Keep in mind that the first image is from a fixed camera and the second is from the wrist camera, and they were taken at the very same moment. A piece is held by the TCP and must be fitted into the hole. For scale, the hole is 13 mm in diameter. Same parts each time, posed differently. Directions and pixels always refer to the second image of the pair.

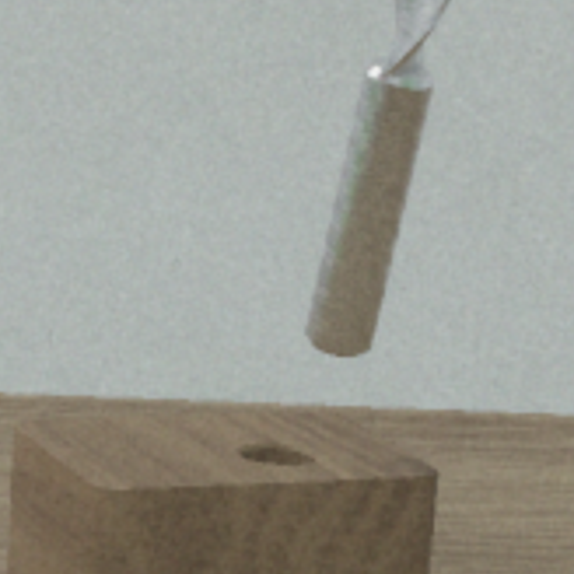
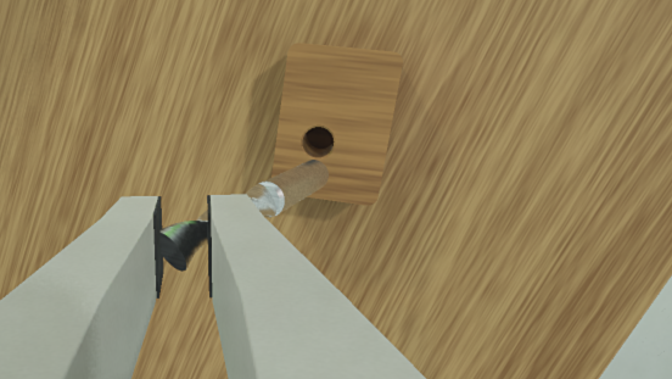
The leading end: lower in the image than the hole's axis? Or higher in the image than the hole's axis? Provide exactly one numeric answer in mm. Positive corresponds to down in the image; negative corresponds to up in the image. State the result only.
10
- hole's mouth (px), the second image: (317, 142)
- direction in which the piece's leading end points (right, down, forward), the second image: [0.47, -0.26, 0.84]

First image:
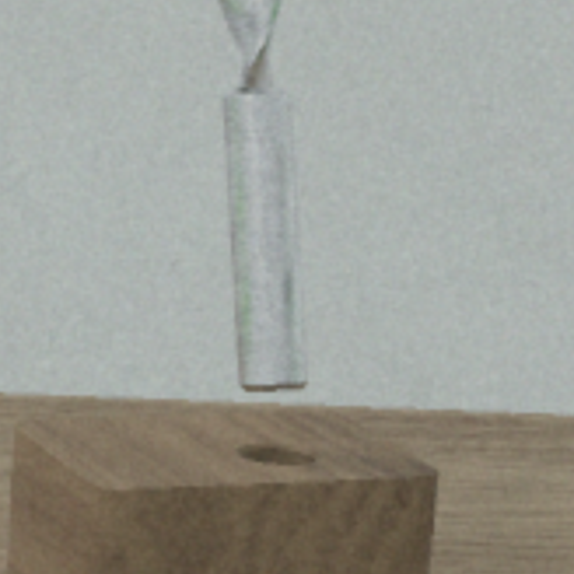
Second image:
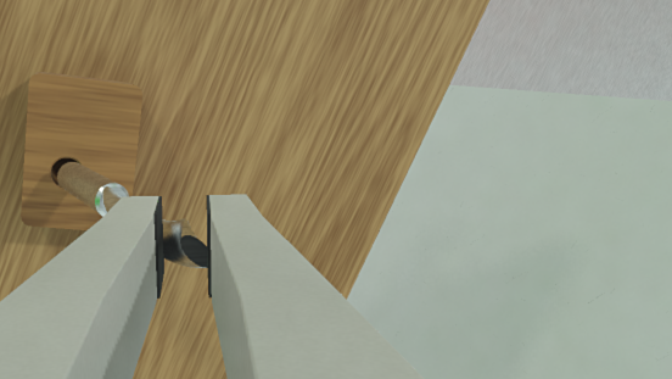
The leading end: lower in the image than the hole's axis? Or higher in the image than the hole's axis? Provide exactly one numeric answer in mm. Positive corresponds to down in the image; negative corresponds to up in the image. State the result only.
-1
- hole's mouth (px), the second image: (66, 173)
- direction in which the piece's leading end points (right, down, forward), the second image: [-0.44, -0.25, 0.86]

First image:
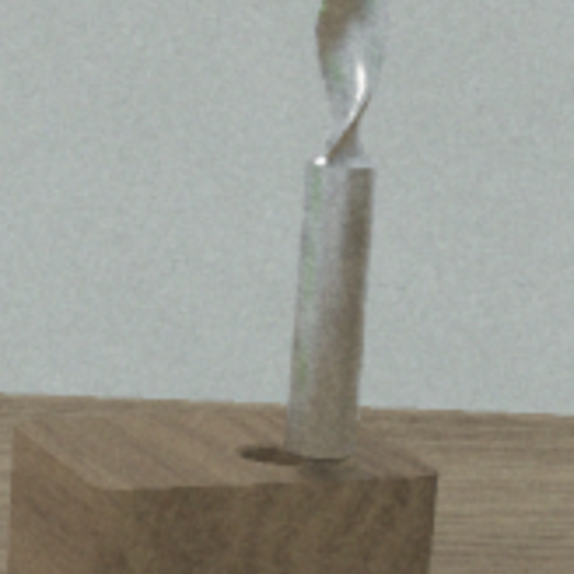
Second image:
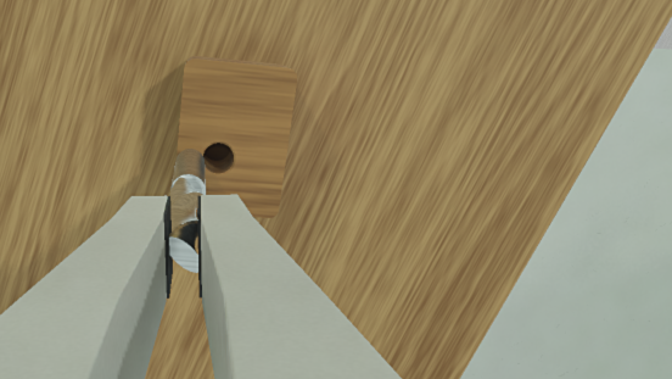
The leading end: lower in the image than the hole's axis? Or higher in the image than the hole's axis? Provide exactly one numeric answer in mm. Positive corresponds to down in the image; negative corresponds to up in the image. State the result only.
1
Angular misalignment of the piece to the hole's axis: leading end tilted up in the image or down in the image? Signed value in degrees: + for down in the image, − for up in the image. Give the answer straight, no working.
0
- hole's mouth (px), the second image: (218, 158)
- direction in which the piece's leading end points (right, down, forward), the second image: [0.01, -0.32, 0.95]
